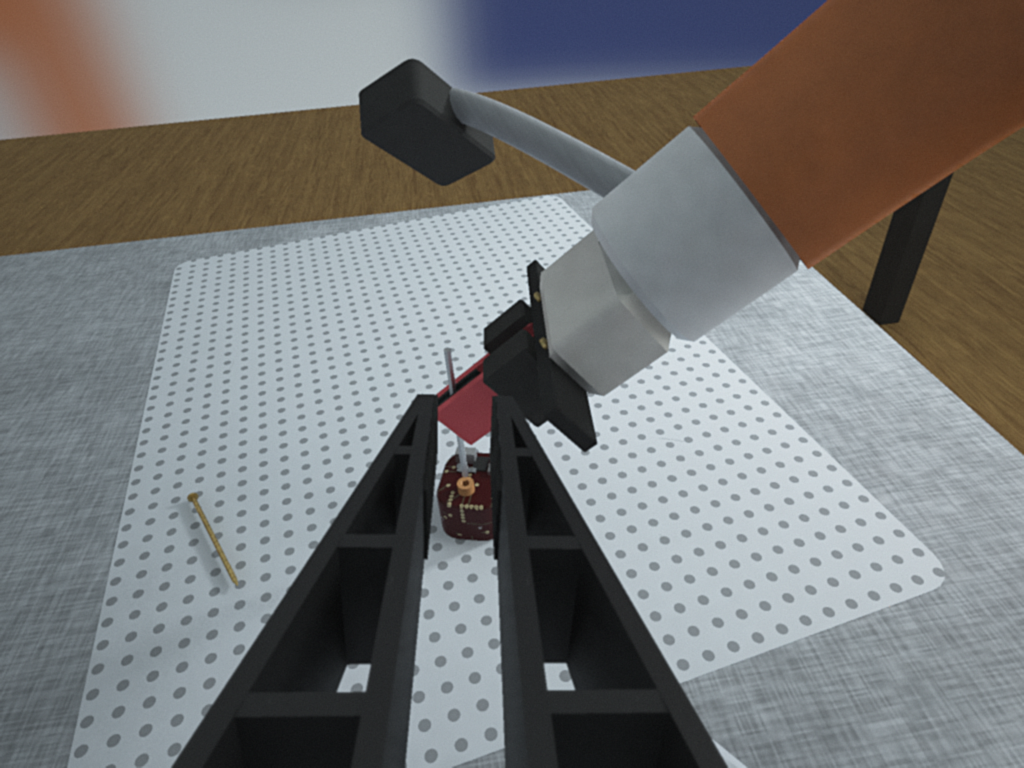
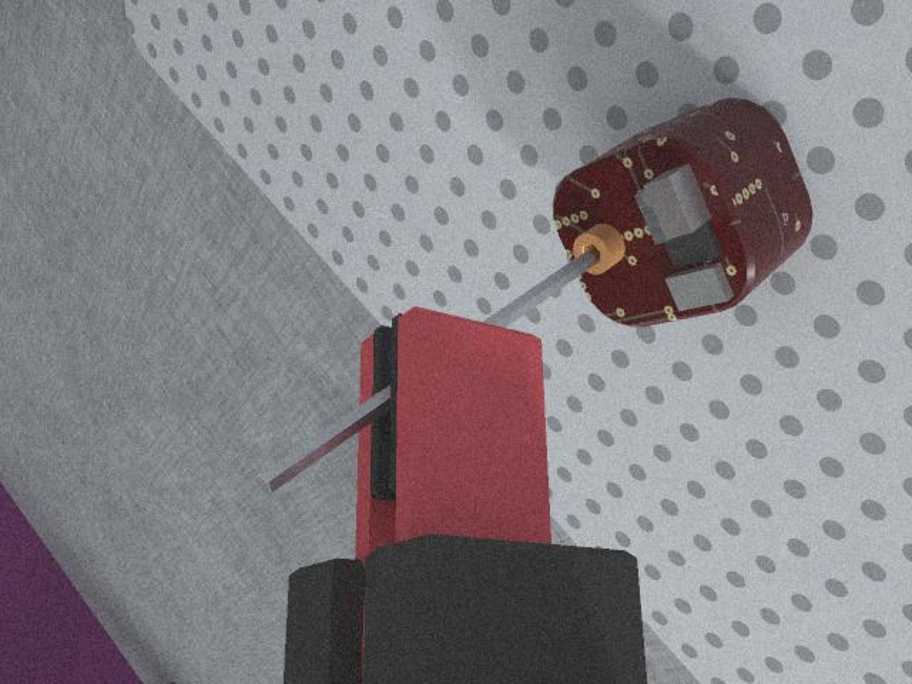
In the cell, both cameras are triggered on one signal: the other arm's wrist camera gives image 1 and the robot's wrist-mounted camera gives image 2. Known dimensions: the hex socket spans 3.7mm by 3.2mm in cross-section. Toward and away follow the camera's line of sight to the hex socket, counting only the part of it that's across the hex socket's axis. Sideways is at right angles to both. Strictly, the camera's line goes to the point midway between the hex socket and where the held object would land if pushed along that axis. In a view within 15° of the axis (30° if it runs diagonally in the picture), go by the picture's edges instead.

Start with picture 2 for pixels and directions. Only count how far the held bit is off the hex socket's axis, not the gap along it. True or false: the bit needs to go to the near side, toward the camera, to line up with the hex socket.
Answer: False
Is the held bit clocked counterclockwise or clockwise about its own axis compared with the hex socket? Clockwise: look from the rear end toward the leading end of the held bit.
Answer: Counterclockwise
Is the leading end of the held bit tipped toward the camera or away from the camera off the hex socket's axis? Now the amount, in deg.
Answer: 0°
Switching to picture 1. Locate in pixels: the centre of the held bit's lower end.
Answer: (465, 475)
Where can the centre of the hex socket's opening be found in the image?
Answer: (465, 482)
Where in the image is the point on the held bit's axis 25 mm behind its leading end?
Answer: (459, 433)
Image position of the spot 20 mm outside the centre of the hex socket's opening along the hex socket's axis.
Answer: (460, 450)
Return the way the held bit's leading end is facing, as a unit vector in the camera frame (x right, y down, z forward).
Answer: [0.06, 0.79, 0.61]
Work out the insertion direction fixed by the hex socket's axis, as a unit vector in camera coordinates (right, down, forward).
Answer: [0.06, 0.79, 0.61]
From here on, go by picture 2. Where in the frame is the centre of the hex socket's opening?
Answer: (591, 254)
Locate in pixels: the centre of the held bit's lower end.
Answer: (589, 258)
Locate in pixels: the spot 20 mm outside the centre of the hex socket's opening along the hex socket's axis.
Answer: (518, 304)
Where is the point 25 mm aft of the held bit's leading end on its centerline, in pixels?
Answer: (493, 324)
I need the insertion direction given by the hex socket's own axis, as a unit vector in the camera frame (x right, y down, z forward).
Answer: [0.65, -0.45, 0.61]
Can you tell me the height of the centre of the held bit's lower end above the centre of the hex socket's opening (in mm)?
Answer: 2.9
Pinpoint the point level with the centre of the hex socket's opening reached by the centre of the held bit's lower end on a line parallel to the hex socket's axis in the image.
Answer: (599, 251)
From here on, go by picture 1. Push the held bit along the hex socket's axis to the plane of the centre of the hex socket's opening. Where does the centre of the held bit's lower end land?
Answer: (466, 480)
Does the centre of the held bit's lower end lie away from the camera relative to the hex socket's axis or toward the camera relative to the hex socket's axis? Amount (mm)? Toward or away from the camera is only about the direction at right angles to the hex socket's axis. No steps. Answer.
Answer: 1.7 mm away
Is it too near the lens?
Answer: No
